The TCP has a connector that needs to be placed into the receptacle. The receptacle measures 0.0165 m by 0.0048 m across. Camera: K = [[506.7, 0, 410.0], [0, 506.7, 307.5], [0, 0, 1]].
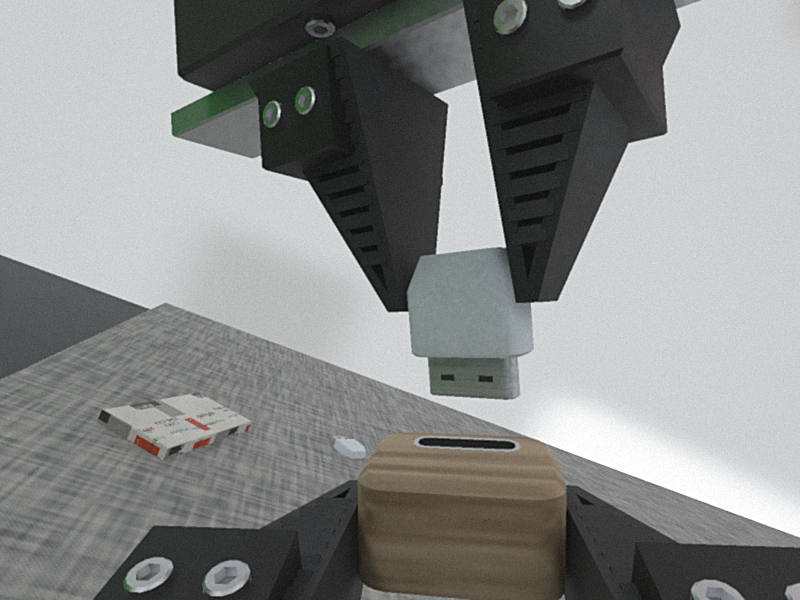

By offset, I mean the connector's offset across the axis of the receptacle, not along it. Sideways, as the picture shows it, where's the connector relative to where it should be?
Too far right

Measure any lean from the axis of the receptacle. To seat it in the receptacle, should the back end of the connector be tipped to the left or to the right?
right

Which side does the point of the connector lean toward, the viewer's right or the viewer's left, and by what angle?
The viewer's right, 4.3°

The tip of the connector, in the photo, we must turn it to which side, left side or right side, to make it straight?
left
